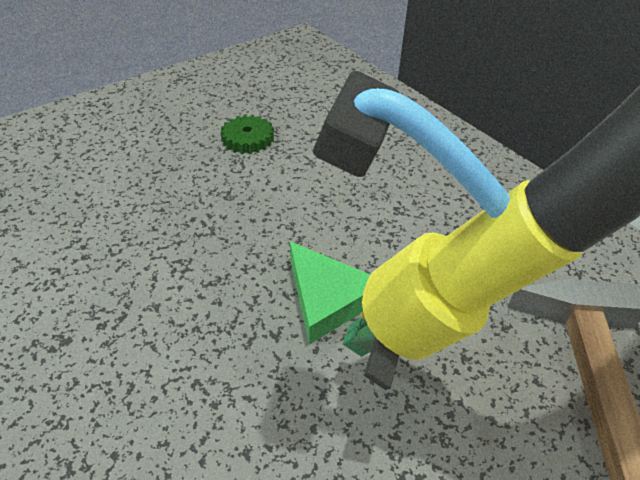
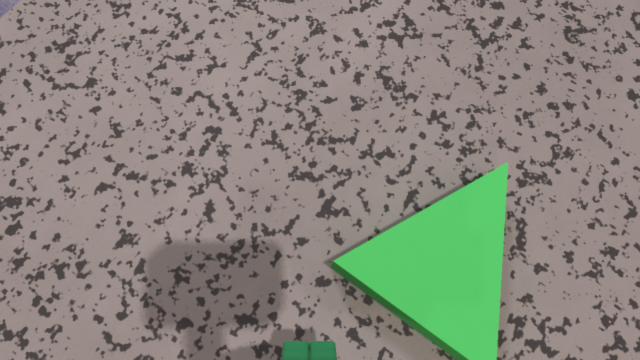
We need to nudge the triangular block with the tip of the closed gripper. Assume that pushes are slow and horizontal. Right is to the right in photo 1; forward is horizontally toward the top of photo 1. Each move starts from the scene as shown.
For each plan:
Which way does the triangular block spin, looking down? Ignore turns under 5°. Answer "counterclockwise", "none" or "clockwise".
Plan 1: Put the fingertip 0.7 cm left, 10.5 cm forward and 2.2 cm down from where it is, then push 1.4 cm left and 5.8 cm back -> none
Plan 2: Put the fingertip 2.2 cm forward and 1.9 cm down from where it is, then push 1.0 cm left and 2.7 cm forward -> none
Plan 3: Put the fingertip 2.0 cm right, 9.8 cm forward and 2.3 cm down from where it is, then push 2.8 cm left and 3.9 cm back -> clockwise
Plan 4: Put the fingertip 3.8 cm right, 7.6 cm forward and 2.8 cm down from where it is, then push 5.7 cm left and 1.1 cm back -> clockwise
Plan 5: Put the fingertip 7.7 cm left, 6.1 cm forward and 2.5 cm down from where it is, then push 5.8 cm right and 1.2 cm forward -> clockwise
